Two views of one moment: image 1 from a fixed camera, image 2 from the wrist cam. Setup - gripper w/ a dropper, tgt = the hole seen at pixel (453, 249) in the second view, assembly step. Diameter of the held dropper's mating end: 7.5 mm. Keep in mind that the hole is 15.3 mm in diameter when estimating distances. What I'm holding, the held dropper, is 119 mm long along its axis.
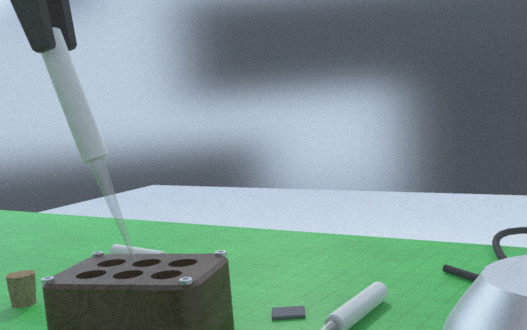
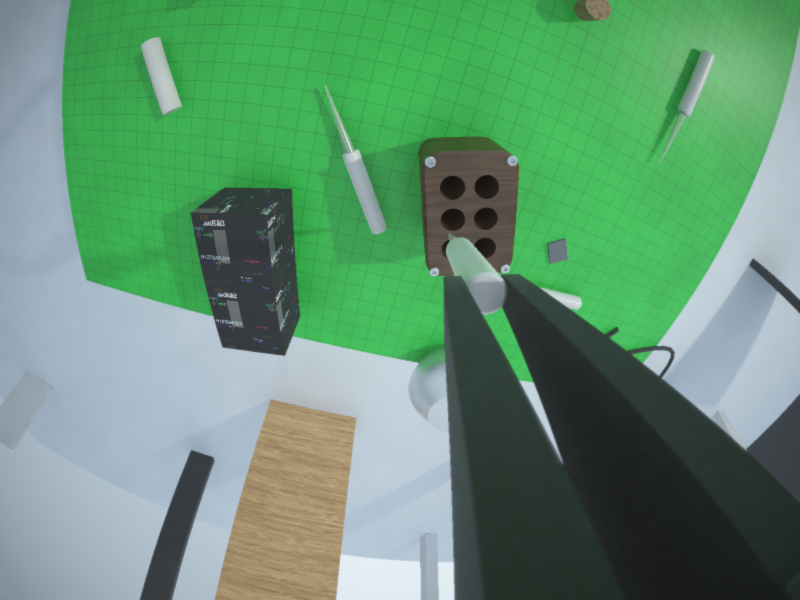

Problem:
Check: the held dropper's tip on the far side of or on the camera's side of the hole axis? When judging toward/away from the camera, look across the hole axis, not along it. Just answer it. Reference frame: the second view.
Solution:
Camera's side
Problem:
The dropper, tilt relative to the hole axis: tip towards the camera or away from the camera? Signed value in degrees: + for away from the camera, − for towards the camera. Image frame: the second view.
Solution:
16.2
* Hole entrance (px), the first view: (166, 274)
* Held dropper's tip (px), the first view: (134, 261)
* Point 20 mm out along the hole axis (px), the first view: (162, 234)
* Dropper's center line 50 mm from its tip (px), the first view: (98, 165)
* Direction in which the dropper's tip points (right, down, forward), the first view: [0.35, 0.94, 0.04]
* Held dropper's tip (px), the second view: (449, 234)
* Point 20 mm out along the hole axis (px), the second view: (456, 264)
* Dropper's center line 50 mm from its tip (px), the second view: (458, 249)
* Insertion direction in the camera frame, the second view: [0.02, -0.58, 0.82]
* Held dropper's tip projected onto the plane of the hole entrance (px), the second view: (448, 229)
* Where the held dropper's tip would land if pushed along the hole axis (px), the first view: (136, 276)
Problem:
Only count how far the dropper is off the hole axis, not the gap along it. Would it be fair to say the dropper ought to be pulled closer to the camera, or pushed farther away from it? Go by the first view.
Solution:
pulled
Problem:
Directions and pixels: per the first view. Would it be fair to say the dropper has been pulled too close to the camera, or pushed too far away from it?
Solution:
pushed
